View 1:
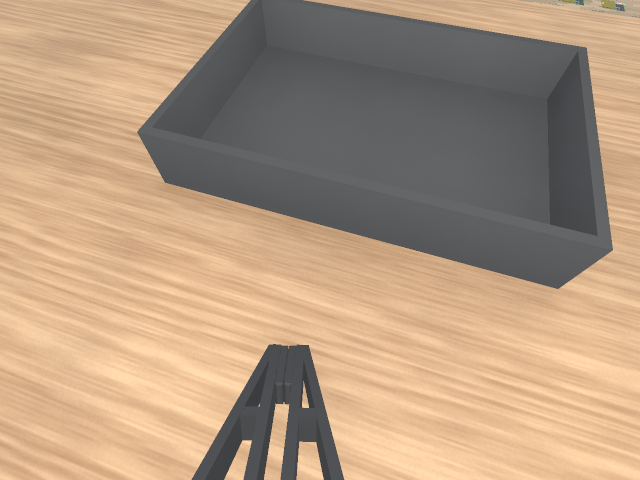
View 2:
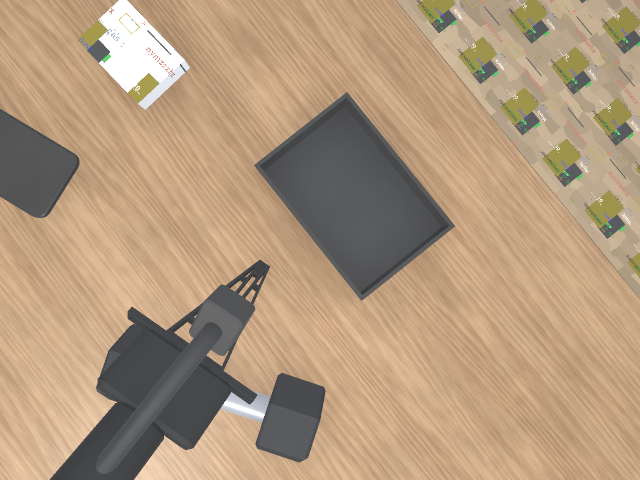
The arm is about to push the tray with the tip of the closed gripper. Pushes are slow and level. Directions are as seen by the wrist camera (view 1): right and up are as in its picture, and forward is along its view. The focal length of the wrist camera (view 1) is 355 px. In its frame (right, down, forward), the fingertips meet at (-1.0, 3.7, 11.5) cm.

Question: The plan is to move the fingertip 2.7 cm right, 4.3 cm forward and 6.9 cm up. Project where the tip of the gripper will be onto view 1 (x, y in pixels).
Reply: (358, 167)

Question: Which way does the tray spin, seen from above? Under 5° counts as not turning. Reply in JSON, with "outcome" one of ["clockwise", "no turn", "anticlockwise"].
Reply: {"outcome": "no turn"}
